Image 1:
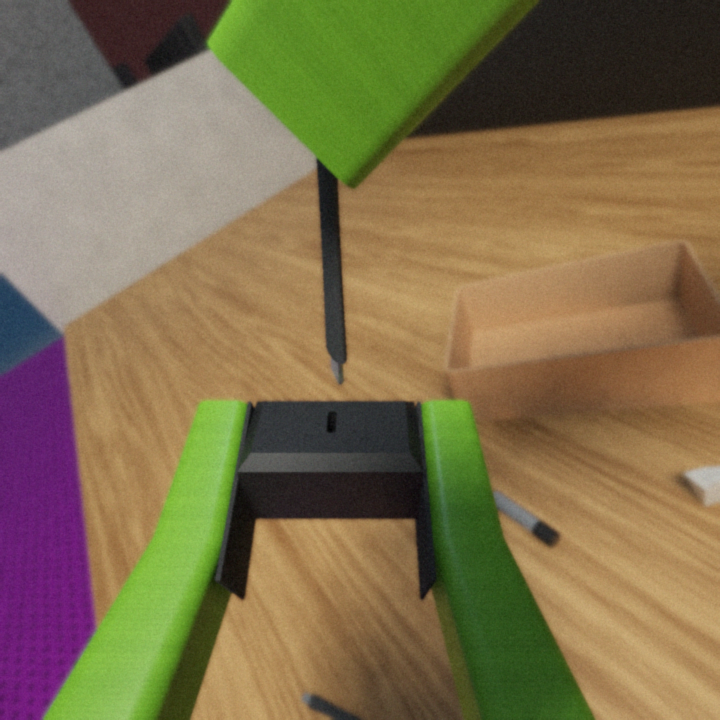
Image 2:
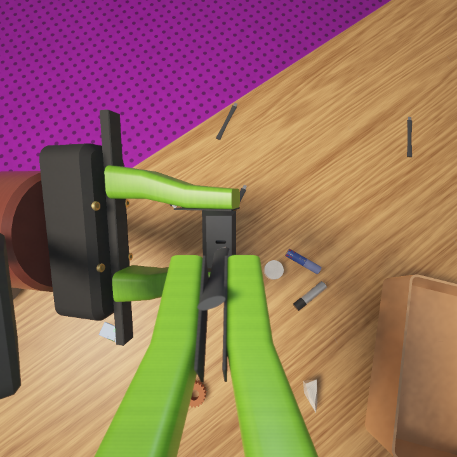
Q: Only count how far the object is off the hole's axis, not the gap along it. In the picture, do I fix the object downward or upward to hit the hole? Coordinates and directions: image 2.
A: Fix it upward in the picture.

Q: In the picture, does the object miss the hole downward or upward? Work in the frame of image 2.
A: It misses downward in the picture.

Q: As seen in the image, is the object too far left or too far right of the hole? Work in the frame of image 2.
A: Too far right

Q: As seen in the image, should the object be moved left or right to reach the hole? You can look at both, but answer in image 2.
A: Left

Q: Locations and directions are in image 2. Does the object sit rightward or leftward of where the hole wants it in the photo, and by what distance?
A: Rightward, 1.1 mm

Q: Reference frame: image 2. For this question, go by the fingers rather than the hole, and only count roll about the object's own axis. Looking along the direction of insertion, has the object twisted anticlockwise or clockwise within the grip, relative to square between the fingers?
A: anticlockwise

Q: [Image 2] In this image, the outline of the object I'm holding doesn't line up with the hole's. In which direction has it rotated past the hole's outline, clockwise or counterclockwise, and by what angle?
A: Counterclockwise, 21°.

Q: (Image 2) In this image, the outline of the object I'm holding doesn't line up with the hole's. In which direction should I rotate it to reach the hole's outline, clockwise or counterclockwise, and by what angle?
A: Clockwise, 21°.

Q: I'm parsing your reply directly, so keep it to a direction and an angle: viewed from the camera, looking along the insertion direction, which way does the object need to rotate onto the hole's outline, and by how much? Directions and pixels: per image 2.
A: clockwise 21°
